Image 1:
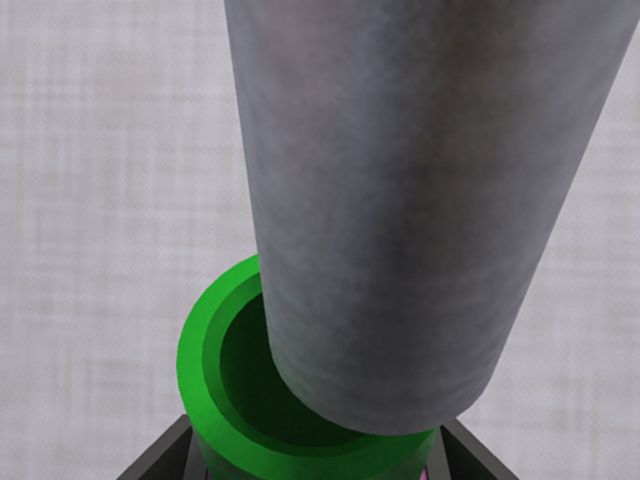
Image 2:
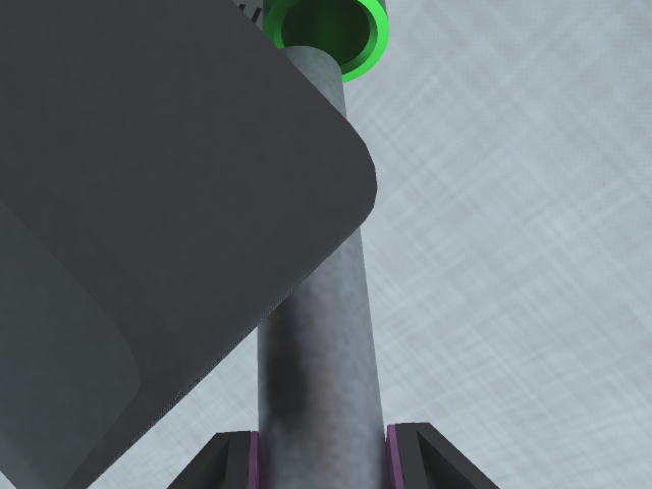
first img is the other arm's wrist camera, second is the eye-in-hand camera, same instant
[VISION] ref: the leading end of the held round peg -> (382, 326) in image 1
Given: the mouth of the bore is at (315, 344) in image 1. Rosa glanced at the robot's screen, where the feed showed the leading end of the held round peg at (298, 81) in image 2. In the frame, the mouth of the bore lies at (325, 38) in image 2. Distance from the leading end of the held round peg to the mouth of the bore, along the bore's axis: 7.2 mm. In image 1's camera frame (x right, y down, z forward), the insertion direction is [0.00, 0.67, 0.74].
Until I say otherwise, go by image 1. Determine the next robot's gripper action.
Move the held round peg 4 mm to the left and 3 mm further from the camera. Then slide it straight in.
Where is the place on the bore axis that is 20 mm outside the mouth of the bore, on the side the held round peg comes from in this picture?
(314, 126)
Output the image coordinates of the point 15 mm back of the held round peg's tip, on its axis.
(407, 123)
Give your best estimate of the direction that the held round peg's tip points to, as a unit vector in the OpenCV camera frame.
[0.01, 0.68, 0.73]
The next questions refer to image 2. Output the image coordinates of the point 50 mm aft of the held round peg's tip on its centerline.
(318, 389)
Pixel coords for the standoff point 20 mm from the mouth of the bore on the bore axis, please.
(332, 131)
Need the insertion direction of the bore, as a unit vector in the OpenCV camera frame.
[-0.05, -0.86, 0.52]
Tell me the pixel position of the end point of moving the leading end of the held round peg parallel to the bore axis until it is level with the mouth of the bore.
(297, 49)
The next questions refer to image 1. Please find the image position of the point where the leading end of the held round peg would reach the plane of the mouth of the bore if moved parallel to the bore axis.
(373, 383)
